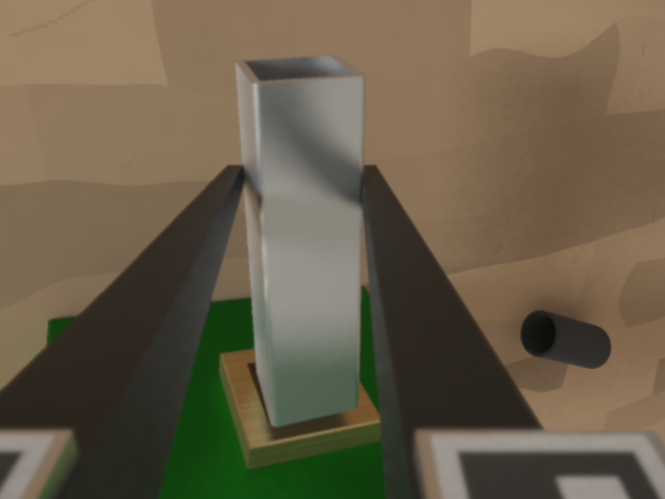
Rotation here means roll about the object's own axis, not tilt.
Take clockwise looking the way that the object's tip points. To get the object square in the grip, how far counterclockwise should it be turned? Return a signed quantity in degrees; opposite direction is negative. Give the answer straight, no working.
-17
